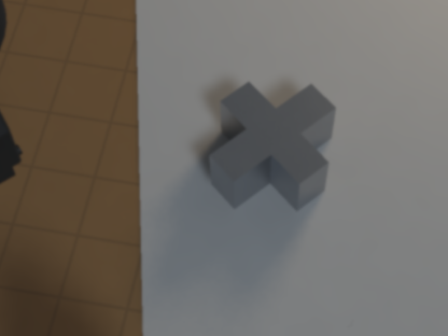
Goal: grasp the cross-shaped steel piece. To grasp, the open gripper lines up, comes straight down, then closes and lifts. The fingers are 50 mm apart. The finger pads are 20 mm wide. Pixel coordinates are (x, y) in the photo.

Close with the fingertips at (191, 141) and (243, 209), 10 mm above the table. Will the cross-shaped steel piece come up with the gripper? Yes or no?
Yes
